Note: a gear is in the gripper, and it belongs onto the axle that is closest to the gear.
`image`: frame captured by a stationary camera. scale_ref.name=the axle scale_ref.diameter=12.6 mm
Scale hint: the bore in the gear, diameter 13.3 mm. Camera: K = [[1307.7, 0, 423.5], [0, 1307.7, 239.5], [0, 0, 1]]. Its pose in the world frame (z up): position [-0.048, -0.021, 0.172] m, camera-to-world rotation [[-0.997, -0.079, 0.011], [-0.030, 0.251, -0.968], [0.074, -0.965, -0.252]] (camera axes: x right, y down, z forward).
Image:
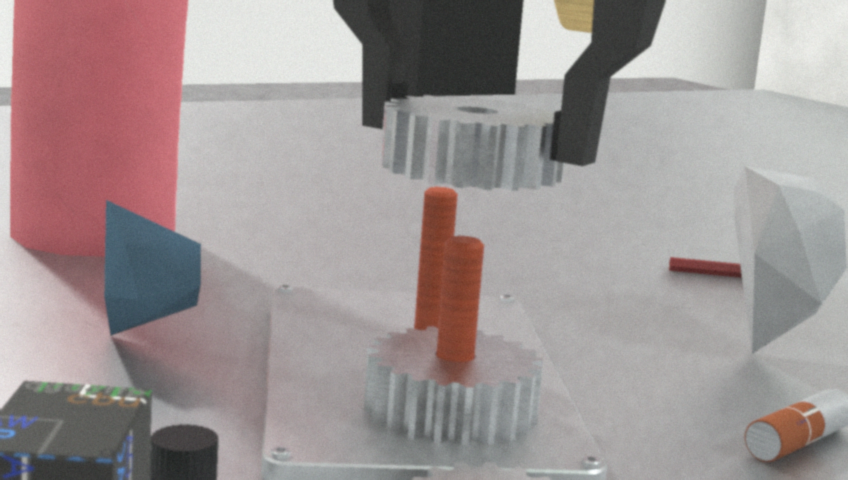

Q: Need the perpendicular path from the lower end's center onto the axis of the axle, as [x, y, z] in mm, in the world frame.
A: [0.1, 0.2, 0.0]
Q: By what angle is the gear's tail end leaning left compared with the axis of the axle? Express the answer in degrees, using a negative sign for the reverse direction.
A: 0
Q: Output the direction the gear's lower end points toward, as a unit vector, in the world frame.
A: [0.01, 0.01, -1.00]
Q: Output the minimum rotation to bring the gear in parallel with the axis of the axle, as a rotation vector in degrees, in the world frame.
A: [-1, 0, 0]
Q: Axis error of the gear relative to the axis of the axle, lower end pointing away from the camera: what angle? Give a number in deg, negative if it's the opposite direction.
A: -1
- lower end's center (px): (471, 170)
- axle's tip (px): (465, 239)
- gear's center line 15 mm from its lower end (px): (475, 123)
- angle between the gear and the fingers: 1°
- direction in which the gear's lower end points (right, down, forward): [-0.08, 0.97, 0.24]
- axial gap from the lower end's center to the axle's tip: 22.6 mm
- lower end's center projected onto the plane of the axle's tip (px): (465, 239)
